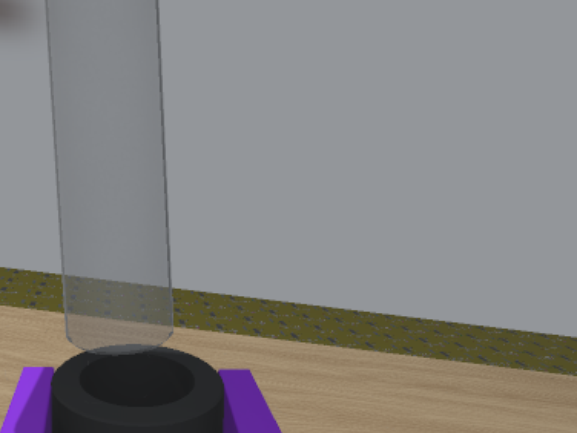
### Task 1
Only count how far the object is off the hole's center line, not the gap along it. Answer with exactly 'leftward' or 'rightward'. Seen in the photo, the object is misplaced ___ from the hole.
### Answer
leftward
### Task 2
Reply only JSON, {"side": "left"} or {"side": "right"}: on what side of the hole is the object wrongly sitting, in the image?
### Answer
{"side": "left"}
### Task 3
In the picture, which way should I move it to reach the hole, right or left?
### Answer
right
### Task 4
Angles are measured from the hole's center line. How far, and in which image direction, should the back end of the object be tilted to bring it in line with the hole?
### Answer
3° to the right
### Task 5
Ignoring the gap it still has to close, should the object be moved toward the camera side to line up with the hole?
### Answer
Yes
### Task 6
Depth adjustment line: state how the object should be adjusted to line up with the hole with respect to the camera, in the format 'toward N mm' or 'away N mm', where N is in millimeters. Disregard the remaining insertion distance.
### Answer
toward 4.4 mm
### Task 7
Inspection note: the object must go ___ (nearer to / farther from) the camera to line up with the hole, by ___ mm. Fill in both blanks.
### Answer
Nearer to, 4.4 mm
